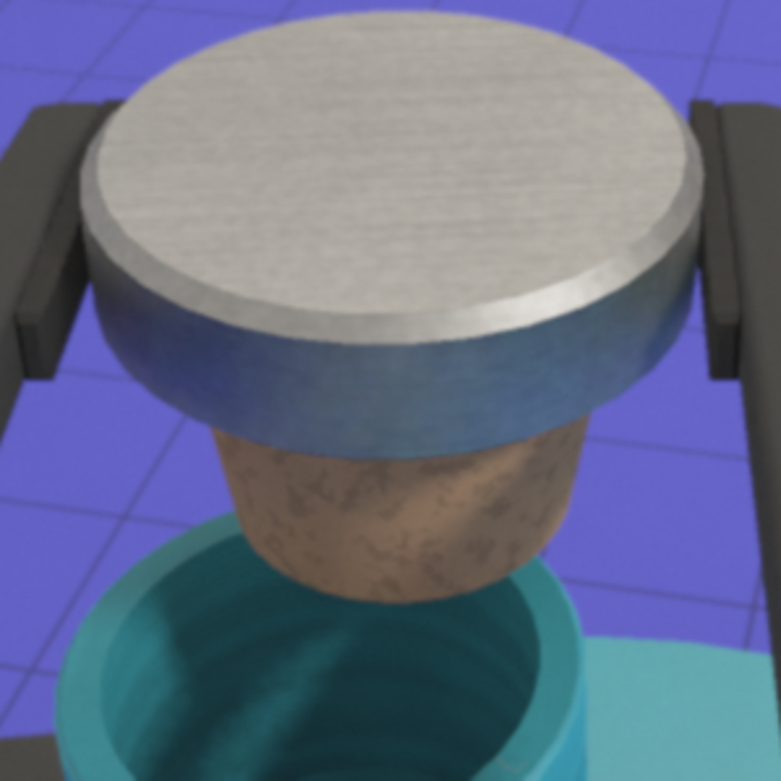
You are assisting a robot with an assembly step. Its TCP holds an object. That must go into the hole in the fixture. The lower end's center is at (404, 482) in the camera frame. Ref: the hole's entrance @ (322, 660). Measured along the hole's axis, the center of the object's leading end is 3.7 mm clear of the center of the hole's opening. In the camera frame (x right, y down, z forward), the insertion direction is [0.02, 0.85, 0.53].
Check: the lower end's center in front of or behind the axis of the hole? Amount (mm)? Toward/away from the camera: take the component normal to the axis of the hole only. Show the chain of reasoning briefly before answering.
Lower end at (404, 482), hole at (322, 660)
Gap along the axis ≈ 3.7 mm
Pushed straight in, it lands at (407, 529)
Its miss has a component of 119.4 px away from the viewer
Scale that way ≈ 11.99 px/mm
Offset = 119.4 / 11.99 = 10.0 mm
Answer: Behind, 10.0 mm
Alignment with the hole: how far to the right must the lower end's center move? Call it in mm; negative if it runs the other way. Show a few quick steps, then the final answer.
Lower end at (404, 482), hole at (322, 660)
Gap along the axis ≈ 3.7 mm
Pushed straight in, it lands at (407, 529)
Its miss has a component of 97.4 px to the right
Scale that way ≈ 17.24 px/mm
Offset = 97.4 / 17.24 = 5.6 mm
Answer: -5.6
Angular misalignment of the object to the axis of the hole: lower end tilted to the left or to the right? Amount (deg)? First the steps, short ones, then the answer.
Lower end at (404, 482)
20 mm back along its center line: (396, 200)
If it were straight, that would be at (381, 200)
The difference has a component of 14.4 px to the right
At about 18.43 px/mm, that's 14.4 / 18.43 = 0.8 mm
Its top leans asin(0.8 / 20) = 2° that way, so its lower end points to the left
Answer: Left, 2°
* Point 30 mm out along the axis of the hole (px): (271, 212)
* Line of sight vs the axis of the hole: 45°
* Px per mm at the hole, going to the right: 18.0
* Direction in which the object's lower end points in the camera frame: [-0.02, 0.85, 0.52]
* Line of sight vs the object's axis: 50°
